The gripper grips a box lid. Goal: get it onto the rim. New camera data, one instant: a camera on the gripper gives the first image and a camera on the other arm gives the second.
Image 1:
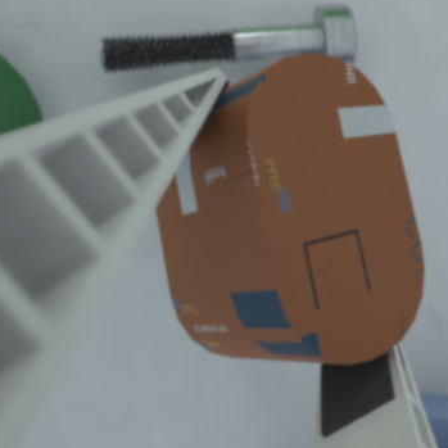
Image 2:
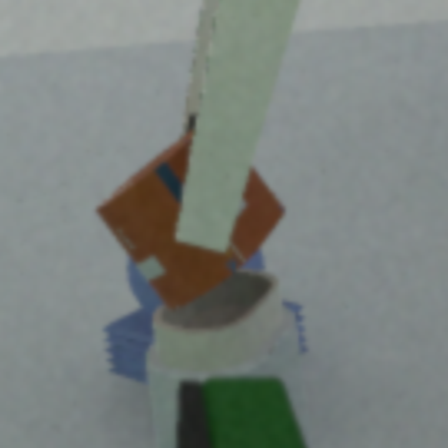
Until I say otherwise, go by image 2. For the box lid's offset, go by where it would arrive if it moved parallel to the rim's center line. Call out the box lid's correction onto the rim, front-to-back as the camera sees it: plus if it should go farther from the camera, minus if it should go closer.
+1.9 mm
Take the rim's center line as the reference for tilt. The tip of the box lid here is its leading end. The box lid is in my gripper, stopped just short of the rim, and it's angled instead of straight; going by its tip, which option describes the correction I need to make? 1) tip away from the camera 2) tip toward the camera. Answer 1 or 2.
1
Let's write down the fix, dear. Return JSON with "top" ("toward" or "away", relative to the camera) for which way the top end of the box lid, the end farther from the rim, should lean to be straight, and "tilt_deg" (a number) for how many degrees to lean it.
{"top": "toward", "tilt_deg": 10}
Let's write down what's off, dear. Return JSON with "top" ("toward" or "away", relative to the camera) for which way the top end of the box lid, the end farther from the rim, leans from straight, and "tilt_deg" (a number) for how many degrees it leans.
{"top": "away", "tilt_deg": 10}
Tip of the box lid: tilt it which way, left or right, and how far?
30° to the left
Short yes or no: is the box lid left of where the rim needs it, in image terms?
No
